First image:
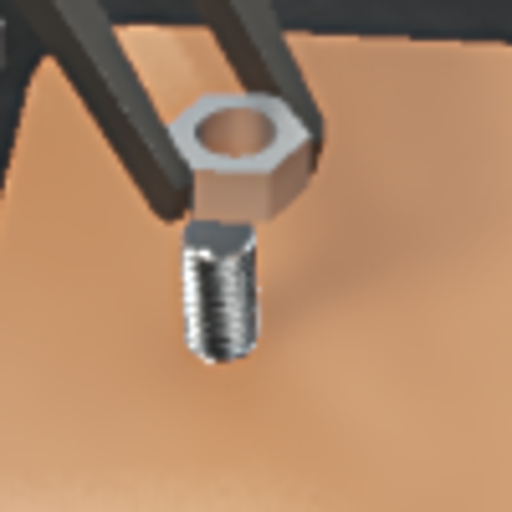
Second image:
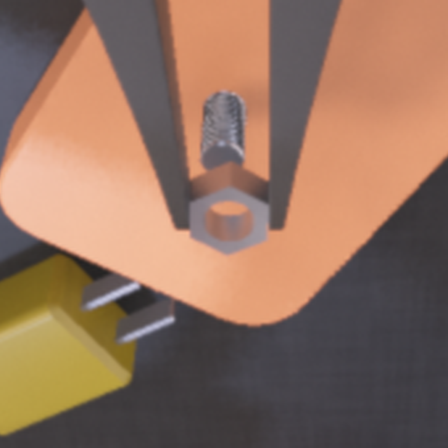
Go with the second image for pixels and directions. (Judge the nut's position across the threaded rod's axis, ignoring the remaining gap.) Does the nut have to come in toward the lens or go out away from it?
in
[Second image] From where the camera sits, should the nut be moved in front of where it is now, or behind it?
in front
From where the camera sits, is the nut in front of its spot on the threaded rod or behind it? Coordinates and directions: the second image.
behind
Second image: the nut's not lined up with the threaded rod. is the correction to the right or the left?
to the left
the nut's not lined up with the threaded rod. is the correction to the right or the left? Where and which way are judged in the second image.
to the left
